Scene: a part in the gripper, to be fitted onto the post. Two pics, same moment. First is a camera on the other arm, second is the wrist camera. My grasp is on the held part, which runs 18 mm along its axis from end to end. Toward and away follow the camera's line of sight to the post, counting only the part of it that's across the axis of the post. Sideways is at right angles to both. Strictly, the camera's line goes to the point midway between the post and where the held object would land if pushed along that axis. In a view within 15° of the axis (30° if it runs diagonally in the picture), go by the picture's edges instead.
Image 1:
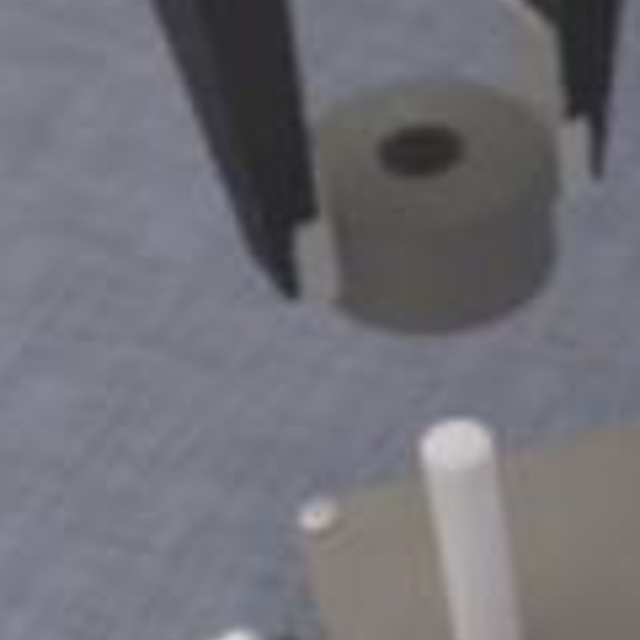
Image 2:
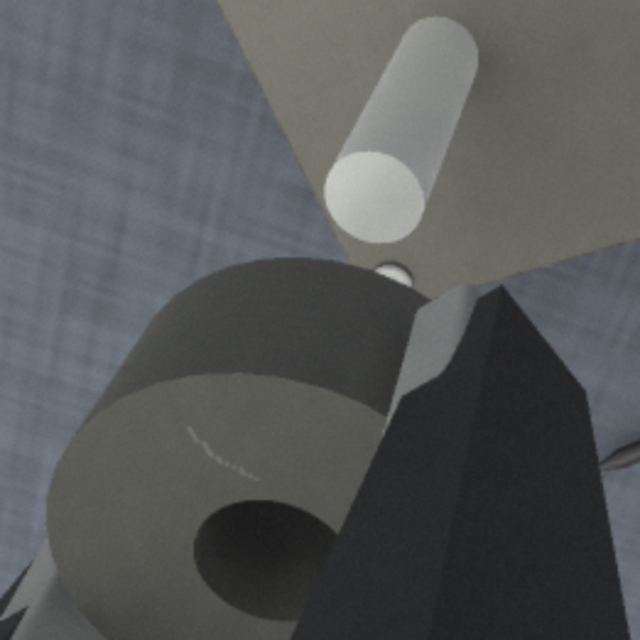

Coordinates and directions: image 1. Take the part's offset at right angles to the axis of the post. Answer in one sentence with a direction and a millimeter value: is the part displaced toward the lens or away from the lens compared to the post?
It is displaced 5 mm toward the lens.
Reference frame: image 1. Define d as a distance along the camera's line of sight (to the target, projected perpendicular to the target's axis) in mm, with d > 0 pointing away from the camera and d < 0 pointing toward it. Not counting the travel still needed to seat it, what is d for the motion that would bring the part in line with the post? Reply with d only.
5
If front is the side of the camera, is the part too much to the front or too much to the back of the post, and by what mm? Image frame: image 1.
Too much to the front, 5 mm.
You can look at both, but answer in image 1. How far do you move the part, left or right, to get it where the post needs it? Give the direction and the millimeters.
2 mm left
